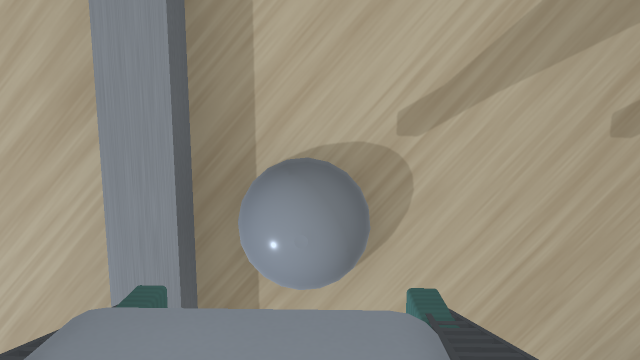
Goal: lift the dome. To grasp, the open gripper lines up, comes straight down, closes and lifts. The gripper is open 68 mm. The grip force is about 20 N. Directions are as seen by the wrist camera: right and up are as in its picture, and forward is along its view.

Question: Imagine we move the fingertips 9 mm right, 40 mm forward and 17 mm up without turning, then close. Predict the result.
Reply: It slips out of the fingers as they lift.

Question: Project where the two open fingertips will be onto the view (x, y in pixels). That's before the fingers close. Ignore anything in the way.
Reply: [225, 227] and [409, 229]
